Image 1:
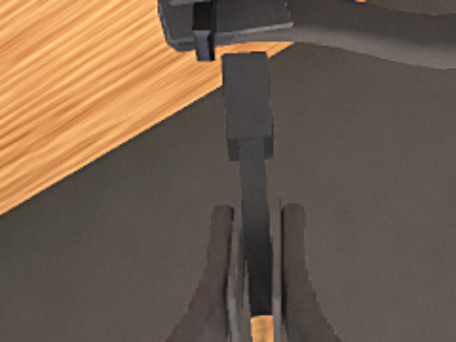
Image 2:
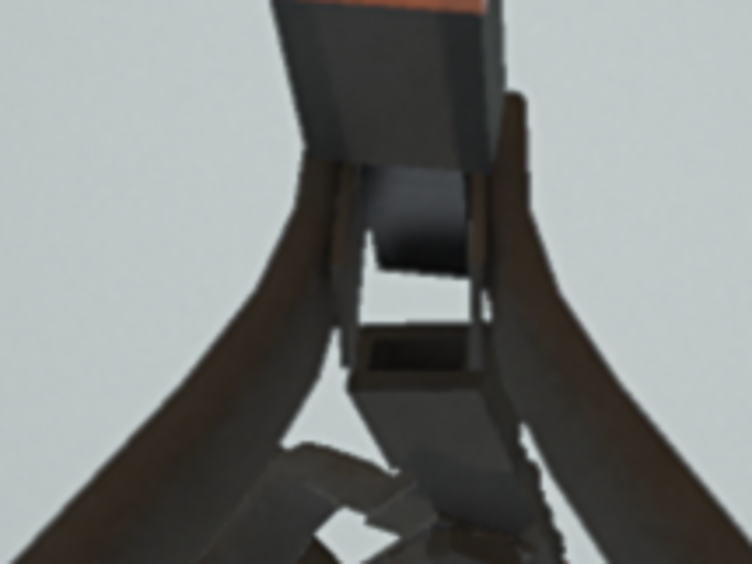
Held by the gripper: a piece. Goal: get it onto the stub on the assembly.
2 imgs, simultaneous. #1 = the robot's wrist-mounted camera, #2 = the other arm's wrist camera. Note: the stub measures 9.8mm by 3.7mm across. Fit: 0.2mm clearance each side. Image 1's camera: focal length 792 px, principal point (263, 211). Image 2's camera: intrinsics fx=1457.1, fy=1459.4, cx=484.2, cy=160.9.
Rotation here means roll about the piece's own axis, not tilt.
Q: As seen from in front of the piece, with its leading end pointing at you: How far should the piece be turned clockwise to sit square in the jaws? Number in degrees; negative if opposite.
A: 2.6

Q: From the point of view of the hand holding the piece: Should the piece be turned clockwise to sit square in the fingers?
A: No
